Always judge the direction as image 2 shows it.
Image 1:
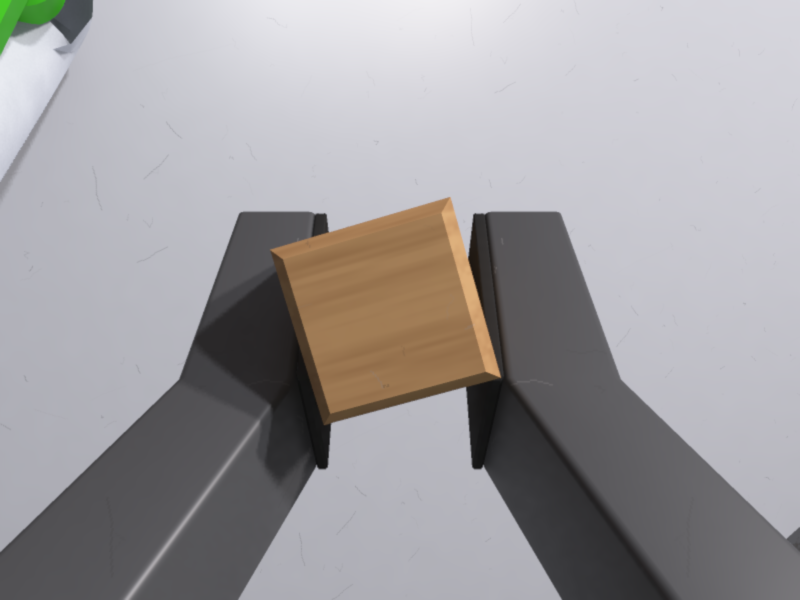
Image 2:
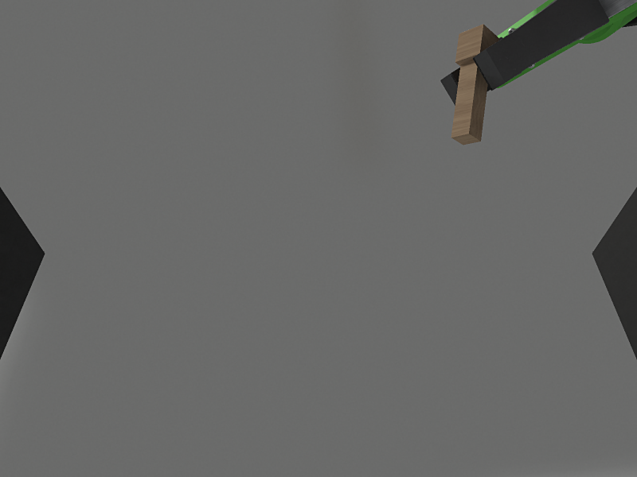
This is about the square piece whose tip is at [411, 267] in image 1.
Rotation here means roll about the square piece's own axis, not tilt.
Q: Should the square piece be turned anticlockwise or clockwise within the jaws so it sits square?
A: anticlockwise
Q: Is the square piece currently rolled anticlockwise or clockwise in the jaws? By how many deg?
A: 16° clockwise
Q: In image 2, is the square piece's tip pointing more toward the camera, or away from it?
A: toward
